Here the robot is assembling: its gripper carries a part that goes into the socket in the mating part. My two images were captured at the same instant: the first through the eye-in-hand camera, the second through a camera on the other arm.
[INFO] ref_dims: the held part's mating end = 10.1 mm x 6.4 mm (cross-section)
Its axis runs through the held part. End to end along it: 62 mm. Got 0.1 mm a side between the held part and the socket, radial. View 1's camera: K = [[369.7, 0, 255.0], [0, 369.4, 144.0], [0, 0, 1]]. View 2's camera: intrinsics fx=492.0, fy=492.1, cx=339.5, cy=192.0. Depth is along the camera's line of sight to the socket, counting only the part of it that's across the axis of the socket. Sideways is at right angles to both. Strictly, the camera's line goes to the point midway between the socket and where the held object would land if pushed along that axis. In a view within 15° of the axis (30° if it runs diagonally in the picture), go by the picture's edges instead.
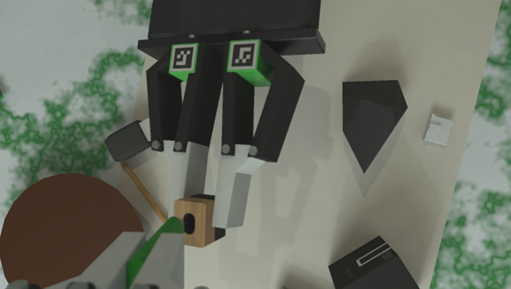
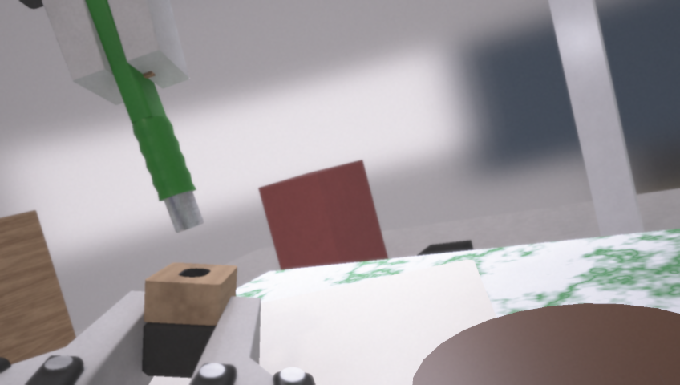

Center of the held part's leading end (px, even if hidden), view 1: (177, 227)
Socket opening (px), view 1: (188, 223)
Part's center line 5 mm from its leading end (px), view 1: (175, 230)
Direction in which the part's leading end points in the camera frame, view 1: [0.00, -0.05, 1.00]
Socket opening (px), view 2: (194, 272)
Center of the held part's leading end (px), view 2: (190, 228)
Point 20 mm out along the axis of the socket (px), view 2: (198, 196)
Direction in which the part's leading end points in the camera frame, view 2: [0.34, 0.94, 0.05]
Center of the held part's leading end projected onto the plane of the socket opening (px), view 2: (188, 272)
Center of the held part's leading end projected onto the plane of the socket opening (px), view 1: (191, 222)
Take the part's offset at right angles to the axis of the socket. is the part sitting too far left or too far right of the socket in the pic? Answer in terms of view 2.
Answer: too far left
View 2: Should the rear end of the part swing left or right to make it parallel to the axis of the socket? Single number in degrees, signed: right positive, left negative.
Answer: 22
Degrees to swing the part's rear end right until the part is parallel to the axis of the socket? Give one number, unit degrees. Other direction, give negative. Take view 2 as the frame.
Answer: 22
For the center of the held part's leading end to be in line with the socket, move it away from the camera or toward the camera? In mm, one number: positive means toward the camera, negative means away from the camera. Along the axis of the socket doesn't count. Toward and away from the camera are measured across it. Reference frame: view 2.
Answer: -0.4
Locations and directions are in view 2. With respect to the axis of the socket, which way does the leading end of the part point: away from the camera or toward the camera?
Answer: Toward
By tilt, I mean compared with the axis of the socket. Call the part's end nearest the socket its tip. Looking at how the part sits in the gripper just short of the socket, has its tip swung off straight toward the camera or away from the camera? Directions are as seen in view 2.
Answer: Its tip has swung 7° toward the camera.
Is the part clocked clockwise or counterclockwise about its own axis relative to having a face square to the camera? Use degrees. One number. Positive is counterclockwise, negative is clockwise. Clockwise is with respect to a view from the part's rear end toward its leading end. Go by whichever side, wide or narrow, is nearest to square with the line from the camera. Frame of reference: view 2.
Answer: -17
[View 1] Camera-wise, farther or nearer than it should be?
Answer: Nearer
